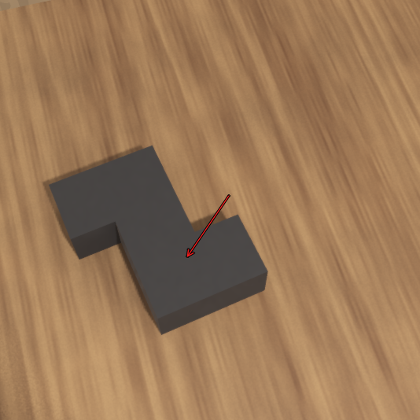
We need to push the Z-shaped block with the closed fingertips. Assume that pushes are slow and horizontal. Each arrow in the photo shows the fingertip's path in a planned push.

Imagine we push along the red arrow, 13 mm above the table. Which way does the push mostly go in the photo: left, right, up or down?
down

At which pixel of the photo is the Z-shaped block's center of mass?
(156, 237)

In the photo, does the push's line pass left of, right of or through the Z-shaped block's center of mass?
Right of it

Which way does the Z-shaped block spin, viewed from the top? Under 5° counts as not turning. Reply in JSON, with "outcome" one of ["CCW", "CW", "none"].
{"outcome": "CW"}
